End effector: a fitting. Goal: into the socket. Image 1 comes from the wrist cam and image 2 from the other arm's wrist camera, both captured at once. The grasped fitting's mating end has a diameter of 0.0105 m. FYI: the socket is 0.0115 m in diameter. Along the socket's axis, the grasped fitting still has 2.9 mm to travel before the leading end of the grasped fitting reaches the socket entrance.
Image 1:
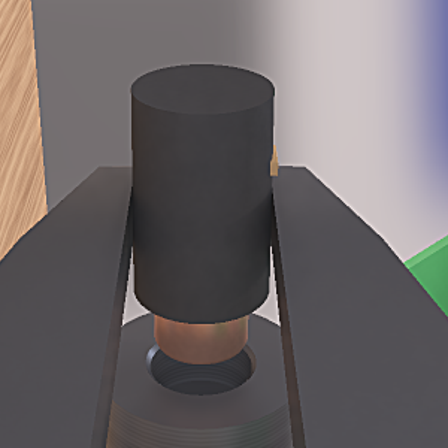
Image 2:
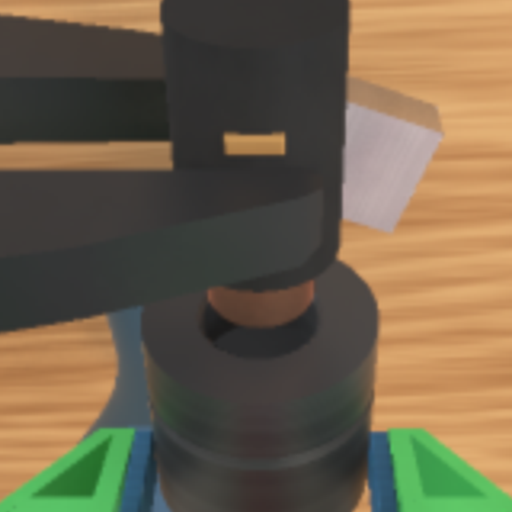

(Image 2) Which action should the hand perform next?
It's lined up and straight, so guide it straight in.
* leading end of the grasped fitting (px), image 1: (201, 338)
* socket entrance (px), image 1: (201, 361)
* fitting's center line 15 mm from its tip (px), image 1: (202, 216)
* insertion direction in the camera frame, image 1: [-0.01, 0.96, 0.27]
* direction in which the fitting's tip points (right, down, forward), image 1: [-0.01, 0.96, 0.27]
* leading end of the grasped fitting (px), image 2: (260, 292)
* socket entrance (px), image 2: (260, 314)
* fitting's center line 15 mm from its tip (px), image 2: (258, 162)
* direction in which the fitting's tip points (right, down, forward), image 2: [0.00, 0.79, 0.61]
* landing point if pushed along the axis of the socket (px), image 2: (261, 314)
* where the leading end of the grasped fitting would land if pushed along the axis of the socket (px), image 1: (201, 360)
